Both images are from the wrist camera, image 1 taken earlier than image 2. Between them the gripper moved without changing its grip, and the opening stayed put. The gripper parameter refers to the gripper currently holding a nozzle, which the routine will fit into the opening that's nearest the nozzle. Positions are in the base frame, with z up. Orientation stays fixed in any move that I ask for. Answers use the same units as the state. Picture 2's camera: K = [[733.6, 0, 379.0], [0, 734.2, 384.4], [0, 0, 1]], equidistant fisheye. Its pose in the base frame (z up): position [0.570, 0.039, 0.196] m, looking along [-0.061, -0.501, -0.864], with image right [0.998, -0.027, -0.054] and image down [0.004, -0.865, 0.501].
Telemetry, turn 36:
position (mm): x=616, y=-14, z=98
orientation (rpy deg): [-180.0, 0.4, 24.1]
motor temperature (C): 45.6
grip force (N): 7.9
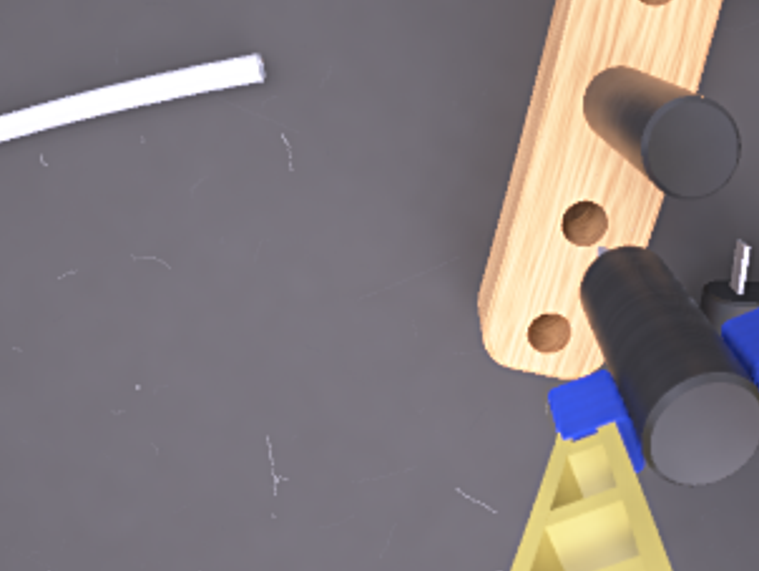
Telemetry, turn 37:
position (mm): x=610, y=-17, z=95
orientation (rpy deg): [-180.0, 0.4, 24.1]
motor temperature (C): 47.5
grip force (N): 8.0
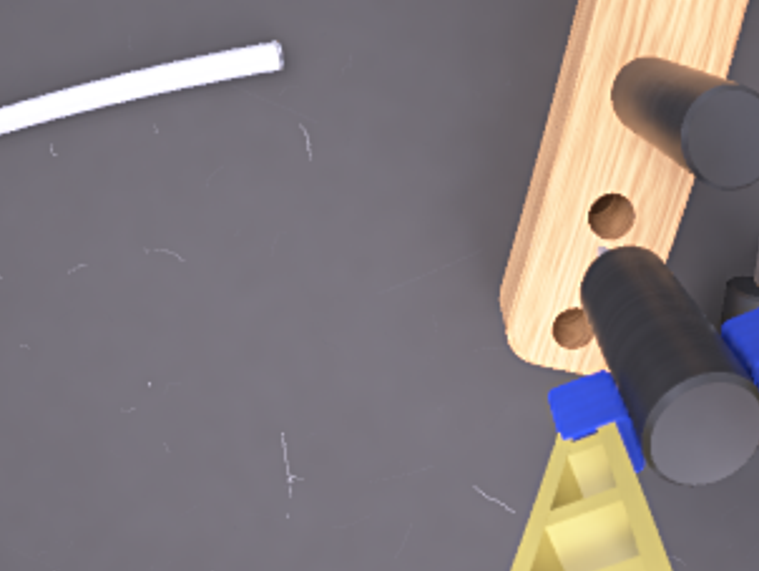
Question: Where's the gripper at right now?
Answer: x=610, y=-17, z=95
